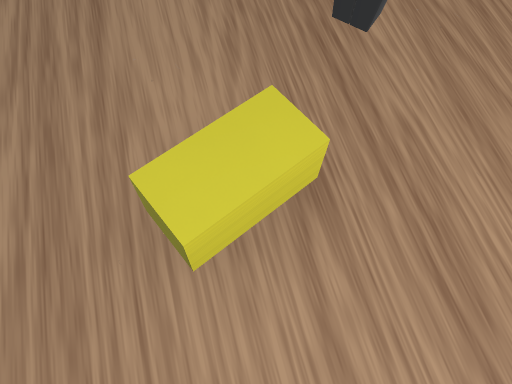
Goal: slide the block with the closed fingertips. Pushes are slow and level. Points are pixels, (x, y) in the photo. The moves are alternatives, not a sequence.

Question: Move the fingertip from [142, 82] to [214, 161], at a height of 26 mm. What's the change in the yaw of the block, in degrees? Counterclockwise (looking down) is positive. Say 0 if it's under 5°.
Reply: 18

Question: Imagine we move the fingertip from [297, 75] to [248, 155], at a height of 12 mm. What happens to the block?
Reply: It slides along with almost no turn.

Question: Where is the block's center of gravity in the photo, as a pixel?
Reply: [233, 176]
